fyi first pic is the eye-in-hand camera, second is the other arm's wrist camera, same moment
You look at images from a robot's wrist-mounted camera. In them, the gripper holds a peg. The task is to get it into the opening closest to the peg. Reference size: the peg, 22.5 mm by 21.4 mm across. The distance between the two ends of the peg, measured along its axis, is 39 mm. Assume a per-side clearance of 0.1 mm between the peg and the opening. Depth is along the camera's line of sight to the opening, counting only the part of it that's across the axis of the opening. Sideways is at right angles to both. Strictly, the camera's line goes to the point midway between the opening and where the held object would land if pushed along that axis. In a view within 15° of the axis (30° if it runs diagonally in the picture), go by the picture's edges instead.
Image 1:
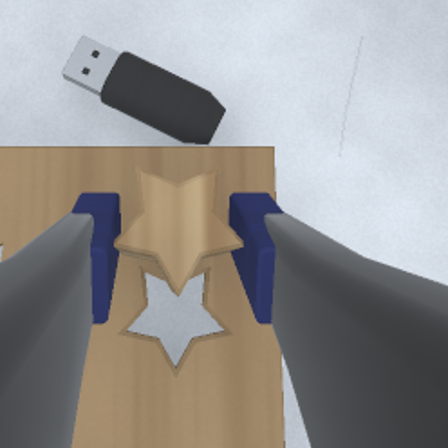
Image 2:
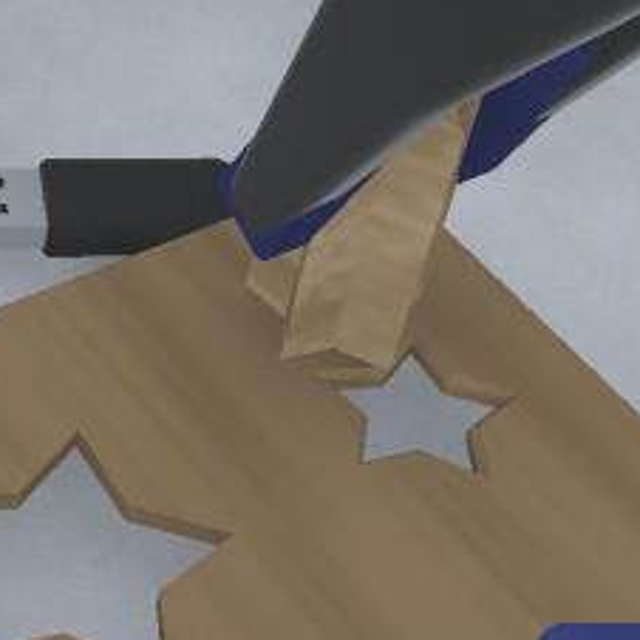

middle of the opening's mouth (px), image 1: (175,315)
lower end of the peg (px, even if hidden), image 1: (171,239)
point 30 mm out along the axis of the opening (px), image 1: (182,326)
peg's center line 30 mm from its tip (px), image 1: (176,228)
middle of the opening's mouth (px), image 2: (419,405)
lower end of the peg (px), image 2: (331,315)
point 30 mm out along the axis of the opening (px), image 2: (481,226)
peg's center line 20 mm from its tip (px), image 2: (365,197)
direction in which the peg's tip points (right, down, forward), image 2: [-0.03, 0.61, 0.79]
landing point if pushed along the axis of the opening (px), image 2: (329,321)
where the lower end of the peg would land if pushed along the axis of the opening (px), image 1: (170,239)
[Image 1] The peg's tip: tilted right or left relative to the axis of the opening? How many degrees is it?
0 degrees
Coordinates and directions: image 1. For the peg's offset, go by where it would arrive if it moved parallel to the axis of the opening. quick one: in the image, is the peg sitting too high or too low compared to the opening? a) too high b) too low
a
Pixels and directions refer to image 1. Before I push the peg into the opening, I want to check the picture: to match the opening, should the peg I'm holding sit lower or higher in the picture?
lower
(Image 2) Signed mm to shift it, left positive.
-13.9 mm
